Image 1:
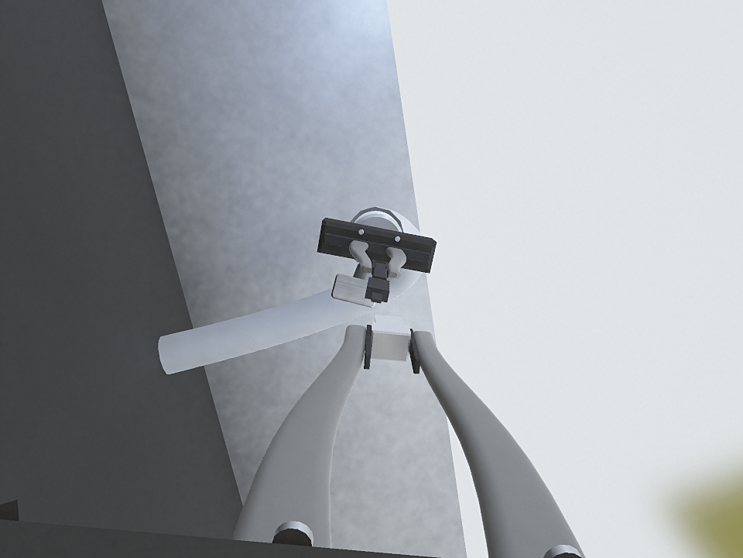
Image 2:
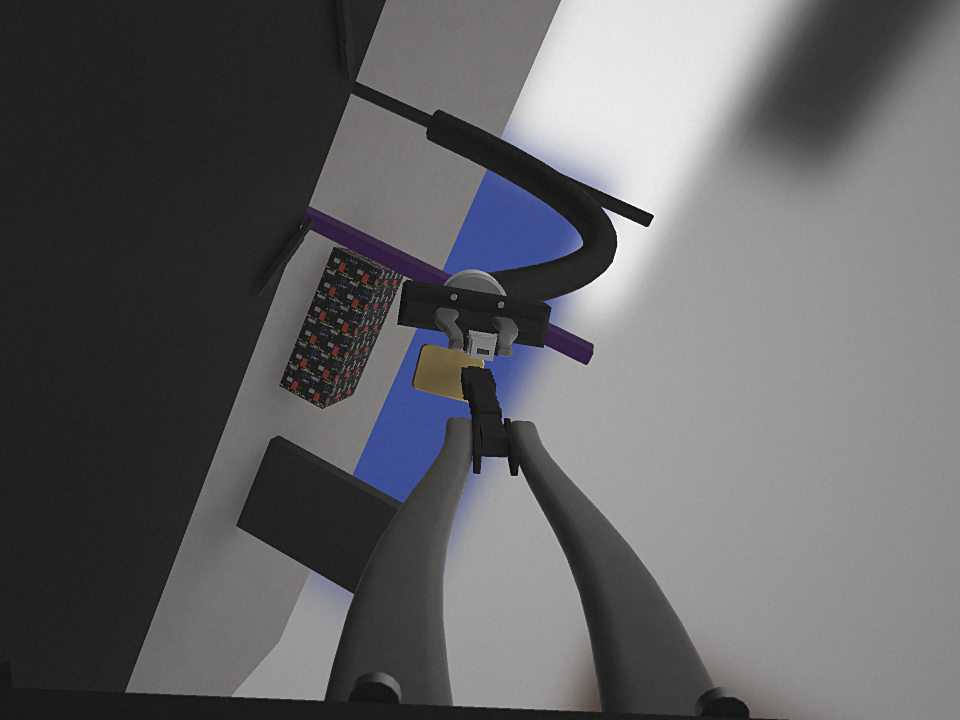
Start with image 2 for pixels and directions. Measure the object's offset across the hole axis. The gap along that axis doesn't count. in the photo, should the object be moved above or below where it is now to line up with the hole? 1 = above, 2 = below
1
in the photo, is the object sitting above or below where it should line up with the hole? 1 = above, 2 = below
2
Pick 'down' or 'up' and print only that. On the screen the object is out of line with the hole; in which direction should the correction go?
up
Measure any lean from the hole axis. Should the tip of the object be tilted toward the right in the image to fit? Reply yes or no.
yes
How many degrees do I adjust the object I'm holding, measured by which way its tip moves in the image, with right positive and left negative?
2°
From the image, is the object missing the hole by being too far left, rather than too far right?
Yes
